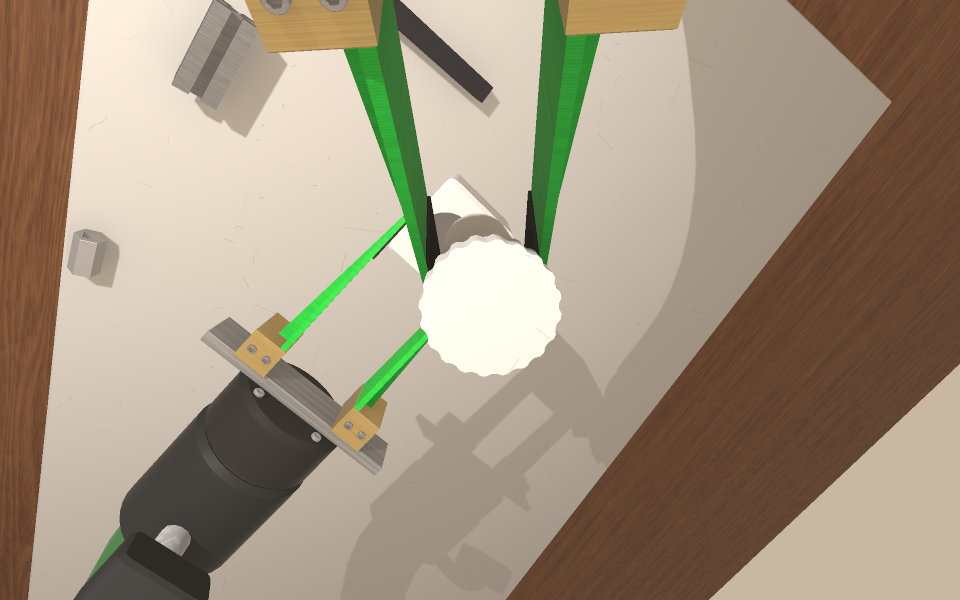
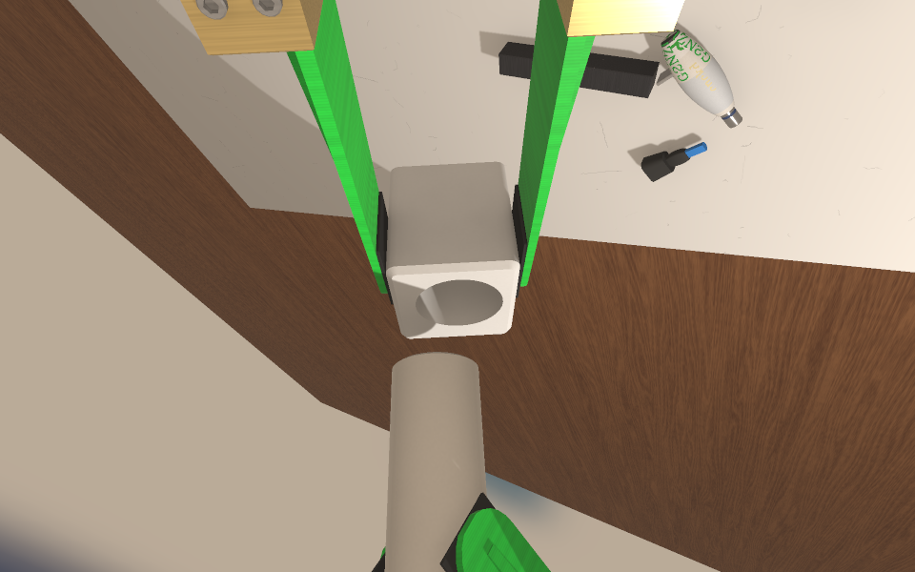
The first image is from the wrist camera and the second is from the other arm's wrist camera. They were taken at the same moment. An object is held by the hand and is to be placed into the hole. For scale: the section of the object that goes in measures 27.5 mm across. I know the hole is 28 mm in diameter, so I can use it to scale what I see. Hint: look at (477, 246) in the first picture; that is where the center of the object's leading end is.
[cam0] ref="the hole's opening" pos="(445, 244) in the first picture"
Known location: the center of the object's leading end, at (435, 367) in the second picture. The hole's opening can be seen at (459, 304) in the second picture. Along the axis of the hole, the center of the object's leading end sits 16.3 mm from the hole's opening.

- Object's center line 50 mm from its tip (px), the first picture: (482, 274)
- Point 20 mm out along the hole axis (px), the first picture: (442, 253)
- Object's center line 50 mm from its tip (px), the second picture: (438, 546)
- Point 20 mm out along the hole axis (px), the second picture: (462, 362)
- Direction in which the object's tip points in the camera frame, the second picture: [-0.04, -0.85, 0.53]
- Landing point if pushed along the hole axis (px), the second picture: (434, 322)
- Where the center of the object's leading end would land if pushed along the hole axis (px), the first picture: (477, 239)
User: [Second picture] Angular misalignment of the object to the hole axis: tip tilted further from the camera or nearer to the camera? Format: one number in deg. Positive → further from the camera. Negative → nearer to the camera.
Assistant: -2
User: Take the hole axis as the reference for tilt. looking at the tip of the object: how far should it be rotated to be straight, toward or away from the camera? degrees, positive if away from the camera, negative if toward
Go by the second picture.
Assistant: +2°
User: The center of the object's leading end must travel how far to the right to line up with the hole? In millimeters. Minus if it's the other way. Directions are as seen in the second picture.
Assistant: 8
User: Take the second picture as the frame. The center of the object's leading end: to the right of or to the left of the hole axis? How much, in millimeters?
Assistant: Left, 8 mm
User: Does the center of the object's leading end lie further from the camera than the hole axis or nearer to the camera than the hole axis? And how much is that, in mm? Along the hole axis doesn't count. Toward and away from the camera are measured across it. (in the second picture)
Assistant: Further, 11 mm
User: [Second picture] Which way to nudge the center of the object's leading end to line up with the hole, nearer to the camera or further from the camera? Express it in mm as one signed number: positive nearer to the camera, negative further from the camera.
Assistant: 11
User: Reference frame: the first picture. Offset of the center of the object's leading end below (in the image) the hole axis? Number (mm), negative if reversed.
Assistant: -2
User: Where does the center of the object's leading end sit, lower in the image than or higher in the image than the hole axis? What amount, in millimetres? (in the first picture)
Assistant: Higher, 2 mm
